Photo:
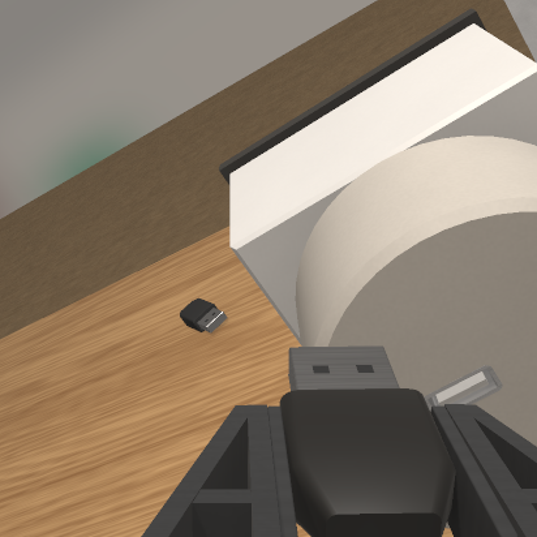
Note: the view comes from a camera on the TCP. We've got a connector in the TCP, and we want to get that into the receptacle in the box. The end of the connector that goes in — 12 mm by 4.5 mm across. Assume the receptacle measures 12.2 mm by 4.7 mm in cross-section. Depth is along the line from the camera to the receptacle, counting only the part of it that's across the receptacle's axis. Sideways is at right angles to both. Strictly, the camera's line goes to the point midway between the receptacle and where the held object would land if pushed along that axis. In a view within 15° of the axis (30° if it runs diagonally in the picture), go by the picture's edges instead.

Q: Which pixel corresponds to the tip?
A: (335, 361)
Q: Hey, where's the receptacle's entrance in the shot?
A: (462, 392)
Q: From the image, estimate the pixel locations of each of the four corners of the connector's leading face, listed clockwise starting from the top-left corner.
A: (288, 346), (383, 344), (381, 375), (288, 377)
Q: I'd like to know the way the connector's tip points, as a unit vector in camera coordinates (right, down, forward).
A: [-0.01, -0.35, 0.94]
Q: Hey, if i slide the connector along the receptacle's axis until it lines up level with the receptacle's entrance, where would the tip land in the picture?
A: (309, 239)
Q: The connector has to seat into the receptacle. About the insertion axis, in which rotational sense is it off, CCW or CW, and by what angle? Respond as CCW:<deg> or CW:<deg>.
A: CW:33
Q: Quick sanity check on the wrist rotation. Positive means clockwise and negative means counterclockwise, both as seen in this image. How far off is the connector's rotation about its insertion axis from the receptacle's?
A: 33°
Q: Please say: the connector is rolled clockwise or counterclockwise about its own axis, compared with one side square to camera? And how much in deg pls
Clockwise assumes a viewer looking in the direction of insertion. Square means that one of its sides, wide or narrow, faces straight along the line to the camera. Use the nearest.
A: Clockwise, 16 deg
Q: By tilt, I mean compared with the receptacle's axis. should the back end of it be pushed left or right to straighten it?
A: left
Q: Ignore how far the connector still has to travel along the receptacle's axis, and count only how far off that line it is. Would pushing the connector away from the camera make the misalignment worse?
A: No
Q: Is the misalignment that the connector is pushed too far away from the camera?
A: No
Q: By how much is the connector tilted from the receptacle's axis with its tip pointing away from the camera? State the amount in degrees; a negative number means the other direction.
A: 2
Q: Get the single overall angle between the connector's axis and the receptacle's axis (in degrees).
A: 3 deg
